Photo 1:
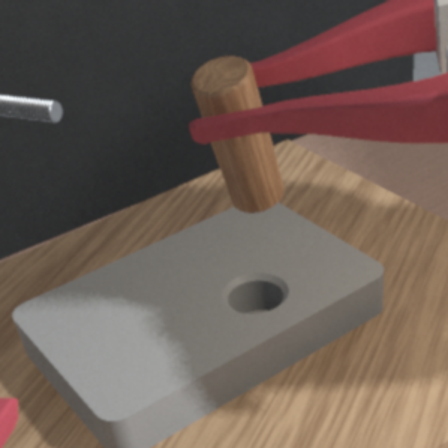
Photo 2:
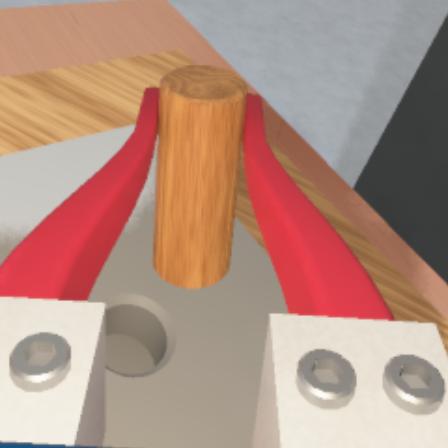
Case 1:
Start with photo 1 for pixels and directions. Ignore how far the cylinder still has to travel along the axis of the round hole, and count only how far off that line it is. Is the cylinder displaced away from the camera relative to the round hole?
Yes

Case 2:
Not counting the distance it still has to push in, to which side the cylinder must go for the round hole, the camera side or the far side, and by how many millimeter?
To the camera side, 5.7 mm.

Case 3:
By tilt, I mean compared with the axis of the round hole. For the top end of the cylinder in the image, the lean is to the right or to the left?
left

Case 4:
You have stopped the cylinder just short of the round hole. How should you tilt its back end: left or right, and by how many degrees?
Right, 9°

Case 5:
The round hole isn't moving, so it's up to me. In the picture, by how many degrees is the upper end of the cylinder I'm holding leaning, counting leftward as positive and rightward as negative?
9°

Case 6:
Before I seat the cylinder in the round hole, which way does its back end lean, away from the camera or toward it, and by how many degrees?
Toward the camera, by 12 degrees.

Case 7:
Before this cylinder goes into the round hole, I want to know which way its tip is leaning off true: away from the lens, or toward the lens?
Away from the lens

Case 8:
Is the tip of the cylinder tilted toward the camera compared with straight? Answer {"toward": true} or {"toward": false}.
{"toward": false}

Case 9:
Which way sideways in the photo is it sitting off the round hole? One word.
right

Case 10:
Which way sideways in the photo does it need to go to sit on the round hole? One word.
left

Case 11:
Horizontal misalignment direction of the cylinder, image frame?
right
